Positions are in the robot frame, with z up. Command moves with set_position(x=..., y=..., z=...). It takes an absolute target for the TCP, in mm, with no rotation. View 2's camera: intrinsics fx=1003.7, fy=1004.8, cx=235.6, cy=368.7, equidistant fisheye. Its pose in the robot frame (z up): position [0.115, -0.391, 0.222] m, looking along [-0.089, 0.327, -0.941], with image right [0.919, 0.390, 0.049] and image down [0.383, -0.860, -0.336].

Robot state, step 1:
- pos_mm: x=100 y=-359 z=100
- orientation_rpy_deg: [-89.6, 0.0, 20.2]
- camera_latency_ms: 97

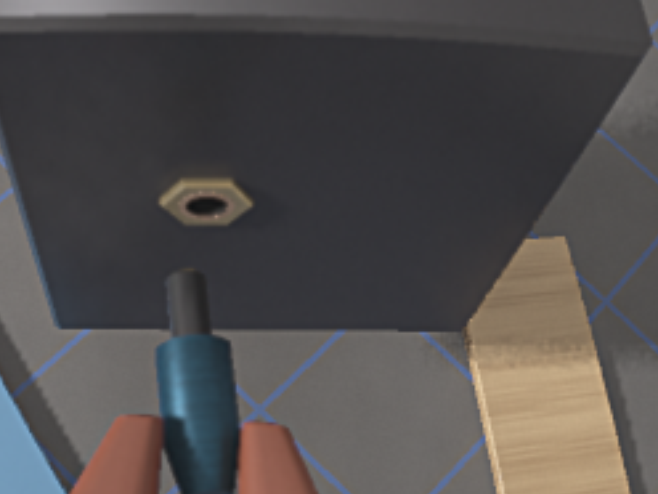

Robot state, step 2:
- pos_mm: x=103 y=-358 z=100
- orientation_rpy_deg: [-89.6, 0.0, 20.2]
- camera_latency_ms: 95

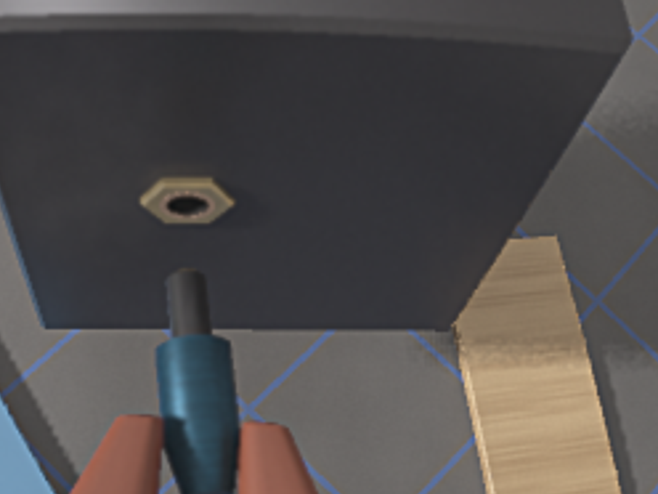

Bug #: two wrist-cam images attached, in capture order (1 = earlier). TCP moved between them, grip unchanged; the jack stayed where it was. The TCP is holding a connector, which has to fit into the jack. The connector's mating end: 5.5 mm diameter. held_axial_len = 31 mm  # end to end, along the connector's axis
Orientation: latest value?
[-89.6, 0.0, 20.2]
